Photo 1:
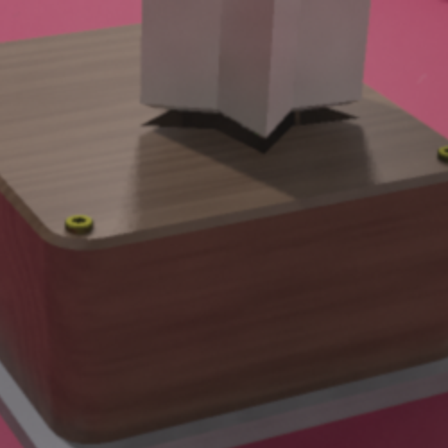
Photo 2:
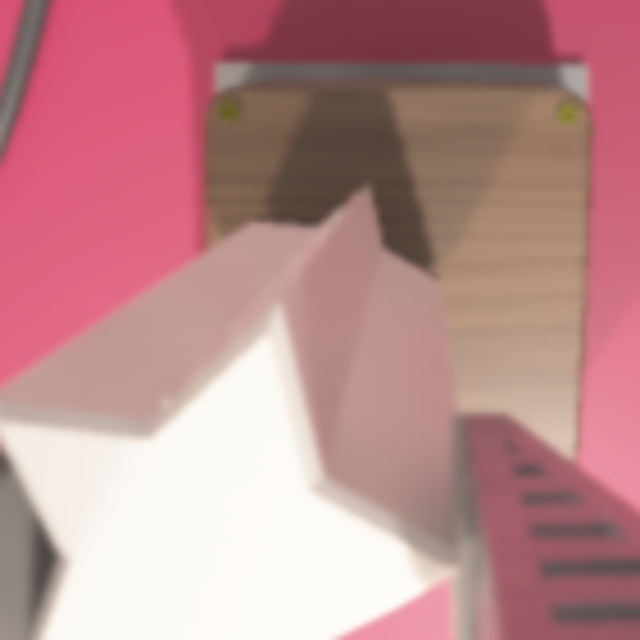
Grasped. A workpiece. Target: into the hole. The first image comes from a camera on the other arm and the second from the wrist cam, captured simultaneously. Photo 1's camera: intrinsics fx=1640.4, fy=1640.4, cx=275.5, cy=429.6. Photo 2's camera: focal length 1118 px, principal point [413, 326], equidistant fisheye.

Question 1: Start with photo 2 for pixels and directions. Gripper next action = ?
Tilt the workpiece's back end 3° down in the image, pivoting on its tip. Then slide it straight in.
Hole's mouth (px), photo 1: [245, 108]
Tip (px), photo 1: [245, 92]
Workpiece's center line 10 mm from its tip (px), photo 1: [248, 39]
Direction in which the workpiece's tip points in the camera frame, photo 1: [-0.06, 0.81, 0.58]
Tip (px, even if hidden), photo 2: [337, 280]
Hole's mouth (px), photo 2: [338, 277]
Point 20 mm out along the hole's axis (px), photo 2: [331, 299]
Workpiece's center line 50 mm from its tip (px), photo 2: [314, 327]
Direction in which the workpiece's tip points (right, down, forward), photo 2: [0.01, -0.19, 0.98]
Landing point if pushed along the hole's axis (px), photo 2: [338, 278]
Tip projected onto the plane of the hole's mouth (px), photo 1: [245, 108]
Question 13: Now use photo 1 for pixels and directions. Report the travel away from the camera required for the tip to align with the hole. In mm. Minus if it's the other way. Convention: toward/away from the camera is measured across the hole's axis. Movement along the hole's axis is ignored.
-0.1
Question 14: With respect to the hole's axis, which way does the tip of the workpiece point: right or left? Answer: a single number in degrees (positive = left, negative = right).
2
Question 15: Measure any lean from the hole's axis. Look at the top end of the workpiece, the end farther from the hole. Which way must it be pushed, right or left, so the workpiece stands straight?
Left
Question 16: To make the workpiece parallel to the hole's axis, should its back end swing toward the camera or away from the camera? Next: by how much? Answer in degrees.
Away, 3°
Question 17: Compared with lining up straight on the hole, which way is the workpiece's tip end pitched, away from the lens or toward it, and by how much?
Away from the lens, 3°
